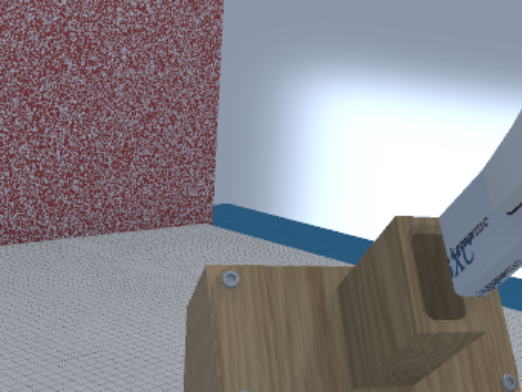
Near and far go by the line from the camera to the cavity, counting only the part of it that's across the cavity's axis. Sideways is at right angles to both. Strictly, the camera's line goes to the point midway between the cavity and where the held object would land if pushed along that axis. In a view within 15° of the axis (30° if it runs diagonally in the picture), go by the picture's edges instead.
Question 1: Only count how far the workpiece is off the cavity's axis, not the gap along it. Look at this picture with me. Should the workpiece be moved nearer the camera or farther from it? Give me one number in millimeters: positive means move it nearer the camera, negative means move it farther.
+1 mm
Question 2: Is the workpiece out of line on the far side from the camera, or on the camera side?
On the far side from the camera, 1 mm.
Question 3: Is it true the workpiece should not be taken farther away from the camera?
Yes
